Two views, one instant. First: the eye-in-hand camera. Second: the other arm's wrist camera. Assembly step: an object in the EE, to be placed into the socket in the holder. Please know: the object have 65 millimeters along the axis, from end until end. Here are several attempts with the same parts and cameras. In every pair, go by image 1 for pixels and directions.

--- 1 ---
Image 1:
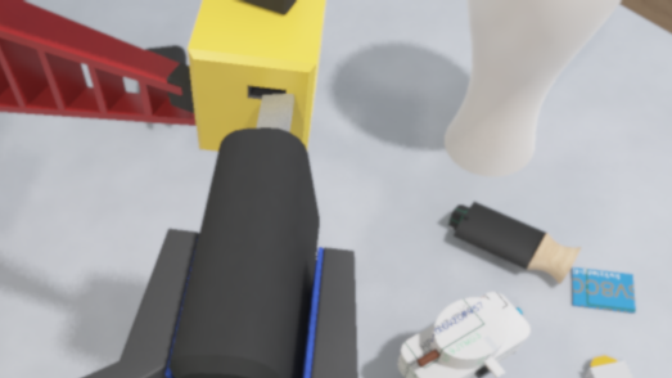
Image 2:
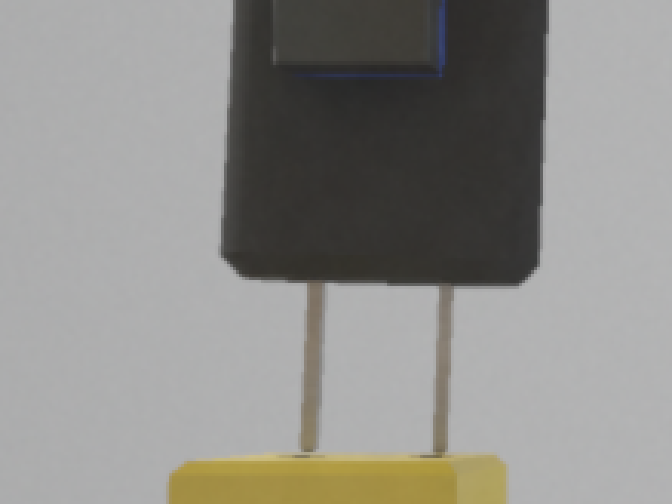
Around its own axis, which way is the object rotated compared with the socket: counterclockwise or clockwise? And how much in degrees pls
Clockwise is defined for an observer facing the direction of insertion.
12° counterclockwise

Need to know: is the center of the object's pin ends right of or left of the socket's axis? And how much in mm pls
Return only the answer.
3.8 mm right

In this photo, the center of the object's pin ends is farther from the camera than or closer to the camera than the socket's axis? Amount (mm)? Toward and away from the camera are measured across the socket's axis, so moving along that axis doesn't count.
0.6 mm closer

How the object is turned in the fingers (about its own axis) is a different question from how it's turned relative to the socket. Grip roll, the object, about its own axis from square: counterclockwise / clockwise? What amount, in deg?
12° counterclockwise

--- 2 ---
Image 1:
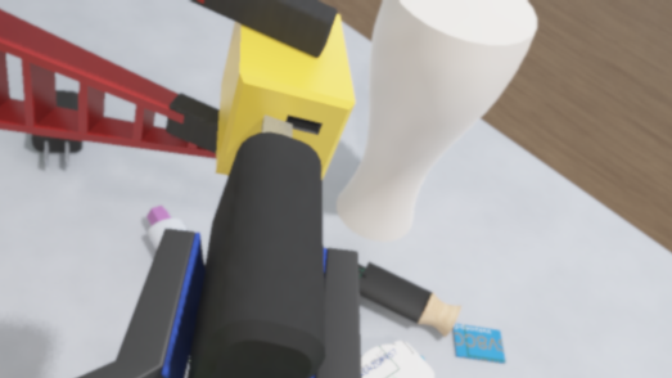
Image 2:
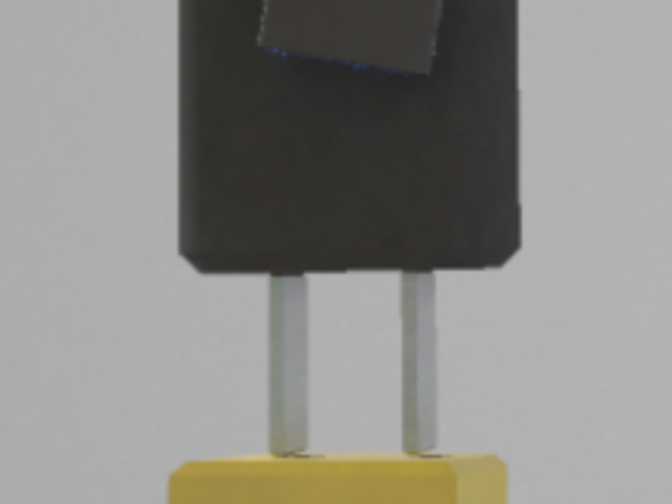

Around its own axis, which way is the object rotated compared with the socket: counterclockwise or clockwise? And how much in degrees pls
4° clockwise

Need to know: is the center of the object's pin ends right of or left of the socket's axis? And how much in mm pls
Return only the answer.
5.9 mm left

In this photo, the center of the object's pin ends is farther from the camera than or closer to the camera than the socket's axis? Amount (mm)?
1.5 mm closer

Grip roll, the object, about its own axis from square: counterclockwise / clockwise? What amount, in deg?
16° clockwise

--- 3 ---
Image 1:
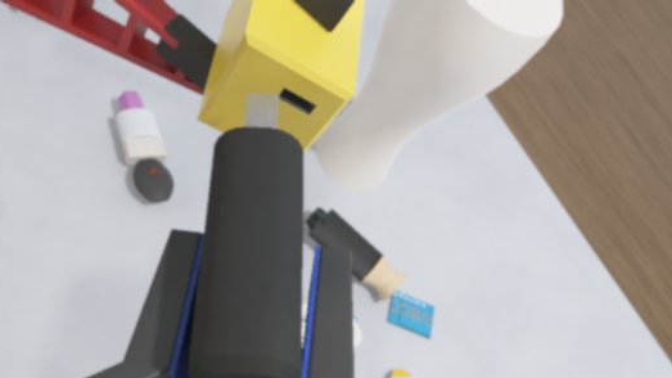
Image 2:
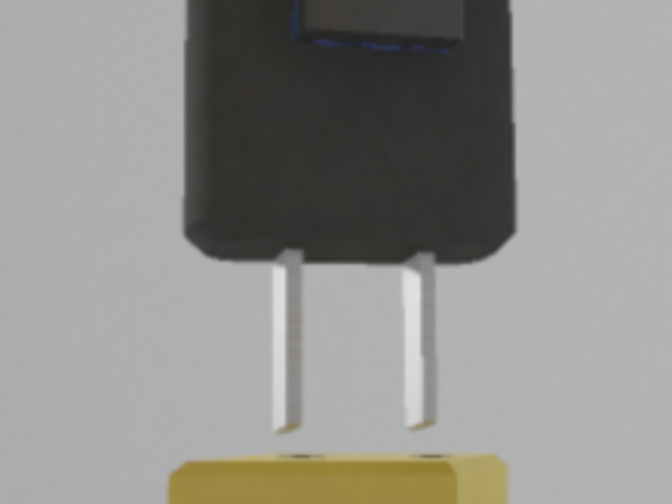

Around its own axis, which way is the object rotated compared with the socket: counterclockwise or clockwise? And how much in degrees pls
27° counterclockwise

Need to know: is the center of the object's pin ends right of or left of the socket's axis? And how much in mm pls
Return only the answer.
4.1 mm left

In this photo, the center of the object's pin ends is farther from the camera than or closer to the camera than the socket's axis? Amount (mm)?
1.5 mm closer

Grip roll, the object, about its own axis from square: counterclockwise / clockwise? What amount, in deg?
1° counterclockwise

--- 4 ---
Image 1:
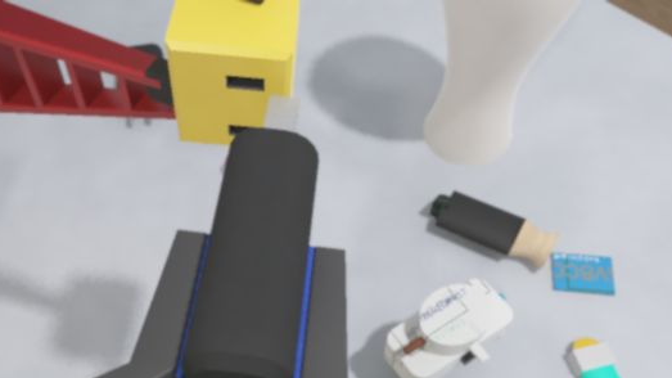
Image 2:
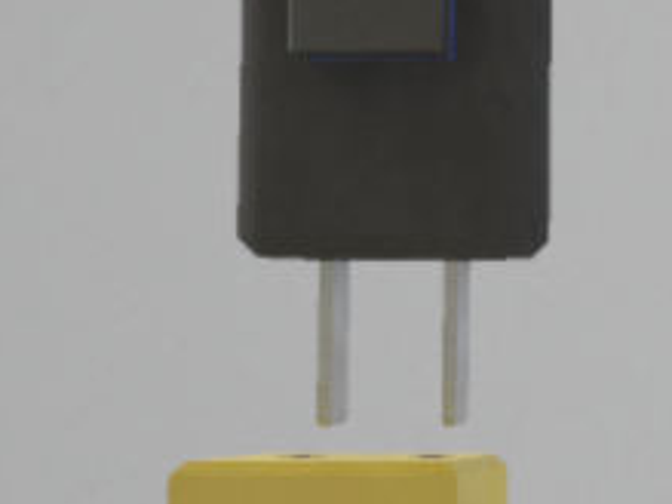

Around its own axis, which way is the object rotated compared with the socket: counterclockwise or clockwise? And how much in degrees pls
0°

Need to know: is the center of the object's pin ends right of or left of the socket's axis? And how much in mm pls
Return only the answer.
8.5 mm right

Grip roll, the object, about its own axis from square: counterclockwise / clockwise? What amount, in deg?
0°

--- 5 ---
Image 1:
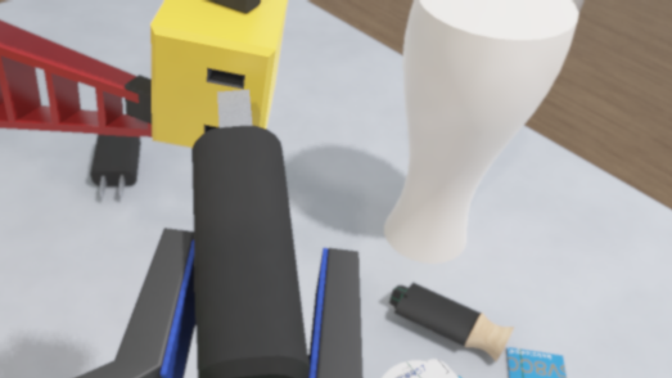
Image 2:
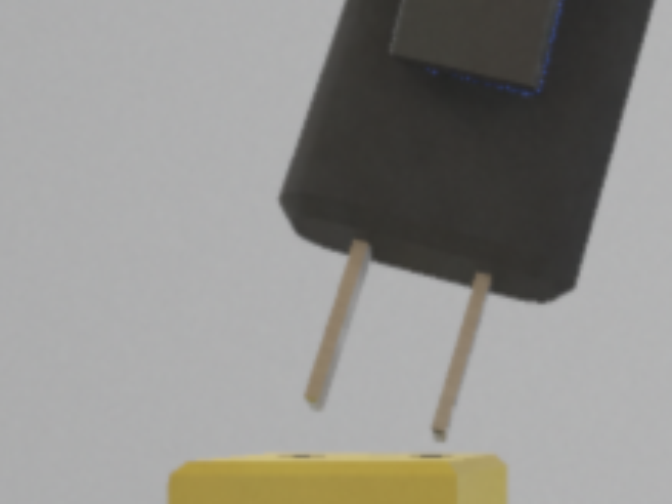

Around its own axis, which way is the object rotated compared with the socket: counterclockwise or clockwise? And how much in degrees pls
10° counterclockwise

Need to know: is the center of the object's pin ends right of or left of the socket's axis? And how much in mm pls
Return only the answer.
3.2 mm right

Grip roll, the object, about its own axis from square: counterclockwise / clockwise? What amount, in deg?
4° counterclockwise

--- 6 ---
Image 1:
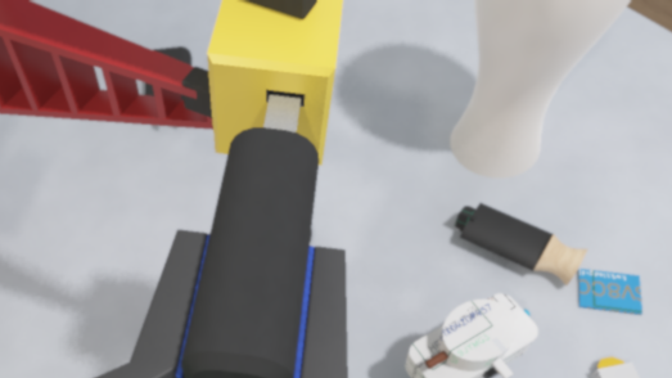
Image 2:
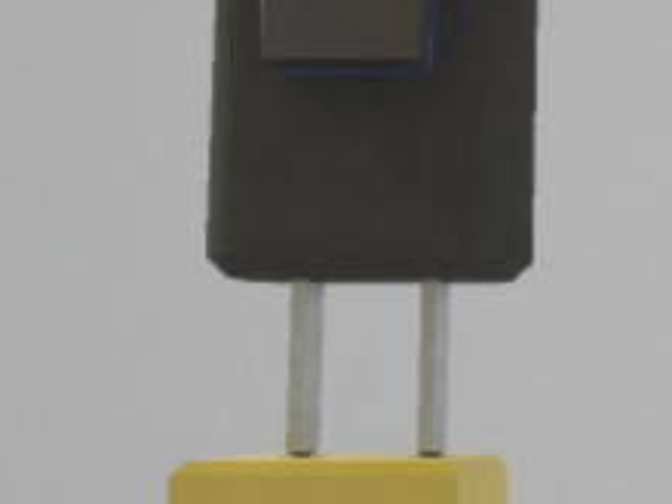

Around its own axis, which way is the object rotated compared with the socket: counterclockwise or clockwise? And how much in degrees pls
0°

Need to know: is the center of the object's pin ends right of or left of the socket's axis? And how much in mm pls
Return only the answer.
0.0 mm

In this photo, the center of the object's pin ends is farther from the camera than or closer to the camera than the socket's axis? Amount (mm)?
0.0 mm

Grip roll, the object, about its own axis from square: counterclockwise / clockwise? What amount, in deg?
0°
